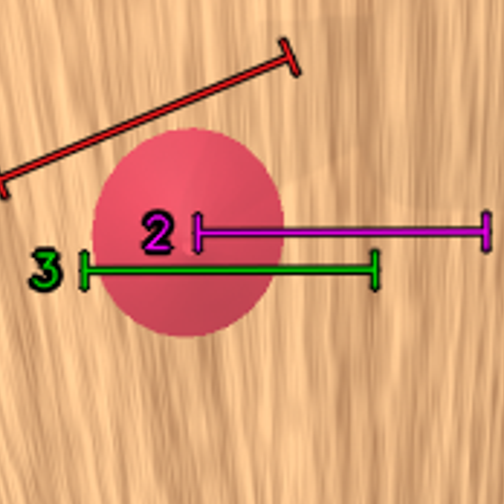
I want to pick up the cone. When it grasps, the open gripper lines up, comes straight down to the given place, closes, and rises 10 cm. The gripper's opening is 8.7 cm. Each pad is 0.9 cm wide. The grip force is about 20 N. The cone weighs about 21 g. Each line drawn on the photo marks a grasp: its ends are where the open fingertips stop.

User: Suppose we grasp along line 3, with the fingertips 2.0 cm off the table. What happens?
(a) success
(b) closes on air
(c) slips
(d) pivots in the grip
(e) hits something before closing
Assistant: c
